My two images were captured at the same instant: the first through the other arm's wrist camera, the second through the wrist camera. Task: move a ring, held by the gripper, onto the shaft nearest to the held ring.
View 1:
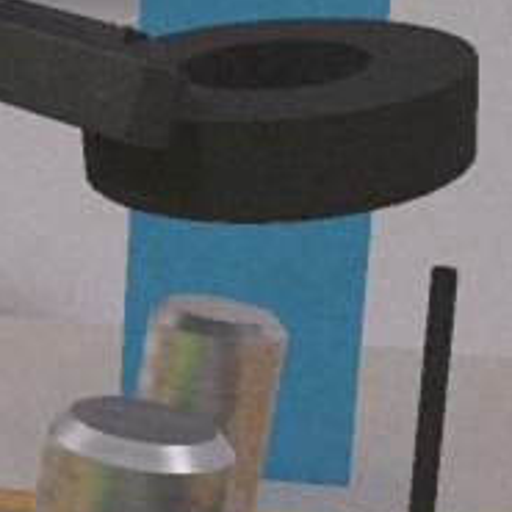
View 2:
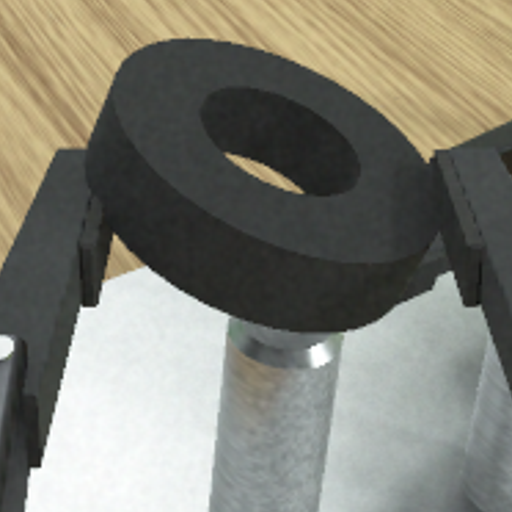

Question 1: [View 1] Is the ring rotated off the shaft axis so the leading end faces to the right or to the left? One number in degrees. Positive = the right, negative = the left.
12

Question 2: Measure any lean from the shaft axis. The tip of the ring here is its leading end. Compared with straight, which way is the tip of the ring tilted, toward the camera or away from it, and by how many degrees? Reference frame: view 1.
Away from the camera, 12°

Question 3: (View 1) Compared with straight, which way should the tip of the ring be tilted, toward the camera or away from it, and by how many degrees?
Toward the camera, 12°

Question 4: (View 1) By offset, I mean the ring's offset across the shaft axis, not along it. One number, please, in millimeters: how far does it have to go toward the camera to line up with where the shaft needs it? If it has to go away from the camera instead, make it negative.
+7 mm

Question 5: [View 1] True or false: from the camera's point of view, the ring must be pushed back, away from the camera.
False
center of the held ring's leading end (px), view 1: [277, 157]
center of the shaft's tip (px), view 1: [221, 308]
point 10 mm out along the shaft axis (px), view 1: [234, 235]
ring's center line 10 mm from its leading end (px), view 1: [274, 84]
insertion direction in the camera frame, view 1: [-0.15, 0.96, 0.23]
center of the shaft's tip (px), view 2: [286, 320]
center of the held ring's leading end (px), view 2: [248, 206]
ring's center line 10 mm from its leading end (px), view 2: [273, 154]
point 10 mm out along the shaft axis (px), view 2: [293, 266]
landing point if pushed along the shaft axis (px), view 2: [236, 318]
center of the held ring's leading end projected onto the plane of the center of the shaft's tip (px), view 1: [250, 303]
